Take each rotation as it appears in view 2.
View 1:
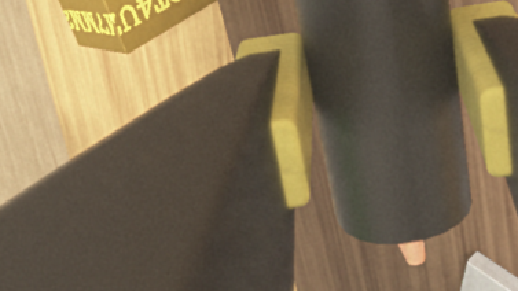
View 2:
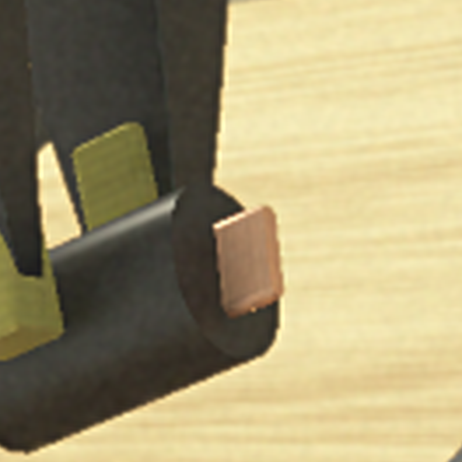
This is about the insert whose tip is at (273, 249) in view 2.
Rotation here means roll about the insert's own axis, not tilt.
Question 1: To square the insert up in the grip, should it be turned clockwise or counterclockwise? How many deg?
counterclockwise, 11°
